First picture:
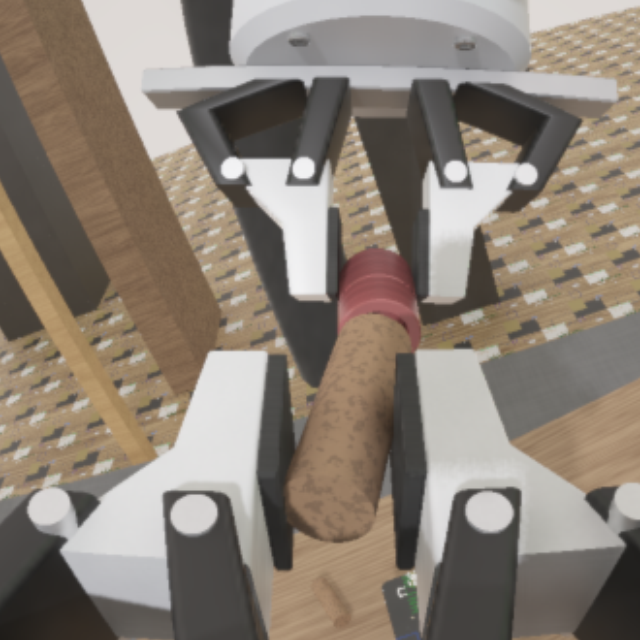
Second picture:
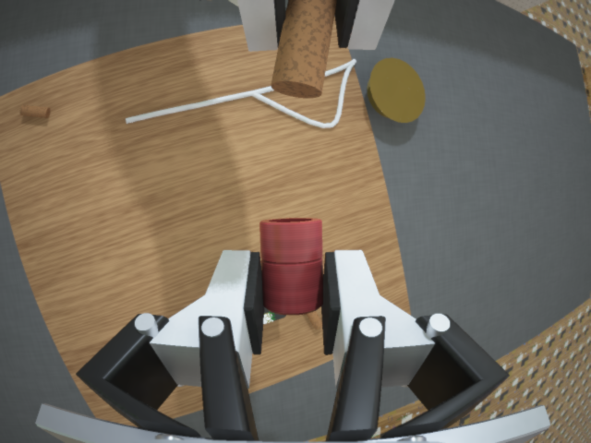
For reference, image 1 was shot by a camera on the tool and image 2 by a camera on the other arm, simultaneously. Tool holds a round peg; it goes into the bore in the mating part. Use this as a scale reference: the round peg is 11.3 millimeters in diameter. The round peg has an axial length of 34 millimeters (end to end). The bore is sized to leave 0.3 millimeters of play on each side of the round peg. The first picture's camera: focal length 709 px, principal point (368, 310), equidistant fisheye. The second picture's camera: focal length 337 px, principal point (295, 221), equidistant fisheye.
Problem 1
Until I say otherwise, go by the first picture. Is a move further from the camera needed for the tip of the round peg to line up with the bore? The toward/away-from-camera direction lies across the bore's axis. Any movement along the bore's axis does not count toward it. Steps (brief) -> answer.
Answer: The first picture: tip at (374, 345), bore at (379, 336)
The second picture: tip at (296, 90), bore at (290, 220)
Let g be the gap along the axis, d the offset away from the first picture's camera, and s the offset to the right in the first picture
s ≈ -1.0 mm
In the first picture it looks 1.4 mm out along the axis: 0.55 g + 0.84 d + 0.01 s = 1.4
In the second picture it looks 28.3 mm out along the axis: 1.0 g + 0.08 d = 28.3
Solving: g = 29.7 mm, d = -17.8 mm
Answer: yes
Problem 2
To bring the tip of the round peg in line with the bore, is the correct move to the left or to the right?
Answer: right
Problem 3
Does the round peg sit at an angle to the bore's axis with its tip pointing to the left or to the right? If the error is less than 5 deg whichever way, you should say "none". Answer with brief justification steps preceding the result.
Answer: Tip at (374, 345)
30 mm back along its center line: (333, 485)
If it were straight, that would be at (382, 487)
The difference has a component of 48.7 px to the left
At about 8.49 px/mm, that's 48.7 / 8.49 = 5.7 mm
Its tail end leans asin(5.7 / 30) = 11° that way, so its tip points to the right
Answer: right
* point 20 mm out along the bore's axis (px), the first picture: (384, 397)
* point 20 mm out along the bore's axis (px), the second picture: (288, 145)
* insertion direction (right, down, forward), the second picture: [0.03, 1.00, 0.09]
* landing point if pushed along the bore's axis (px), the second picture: (300, 226)
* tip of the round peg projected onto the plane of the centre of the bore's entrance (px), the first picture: (369, 256)
